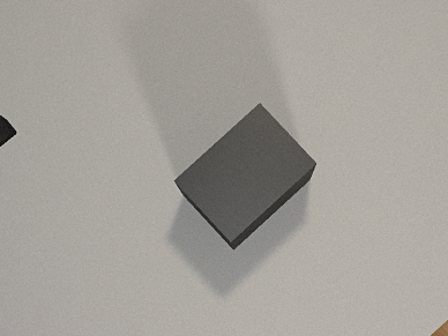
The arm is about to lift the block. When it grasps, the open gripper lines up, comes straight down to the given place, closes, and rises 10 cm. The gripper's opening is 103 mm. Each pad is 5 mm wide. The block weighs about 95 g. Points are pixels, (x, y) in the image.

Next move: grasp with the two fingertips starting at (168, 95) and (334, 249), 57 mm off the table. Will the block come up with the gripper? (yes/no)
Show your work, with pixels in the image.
Way in: clear.
Between the pads: nothing. They close 6 mm short of it.
Answer: no
